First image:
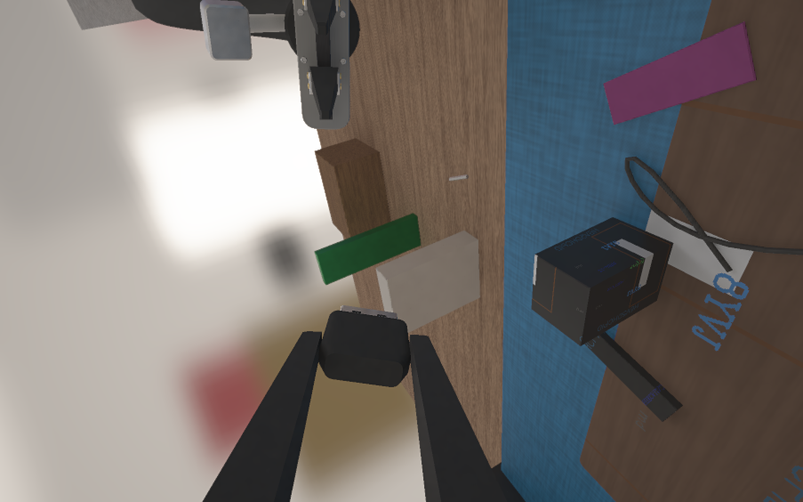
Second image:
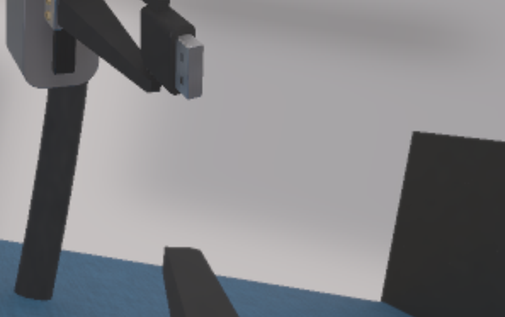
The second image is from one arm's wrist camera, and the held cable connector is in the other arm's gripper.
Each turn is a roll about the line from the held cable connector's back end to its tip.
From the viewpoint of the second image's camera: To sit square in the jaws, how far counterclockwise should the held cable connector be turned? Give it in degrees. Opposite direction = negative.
-6

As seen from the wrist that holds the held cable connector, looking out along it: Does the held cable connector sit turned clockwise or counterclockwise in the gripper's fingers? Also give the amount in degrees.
clockwise, 6 degrees

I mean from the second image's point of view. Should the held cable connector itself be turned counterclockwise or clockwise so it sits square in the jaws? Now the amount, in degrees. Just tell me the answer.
clockwise, 6 degrees

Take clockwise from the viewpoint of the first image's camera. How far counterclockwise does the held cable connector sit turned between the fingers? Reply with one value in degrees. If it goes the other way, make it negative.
-6
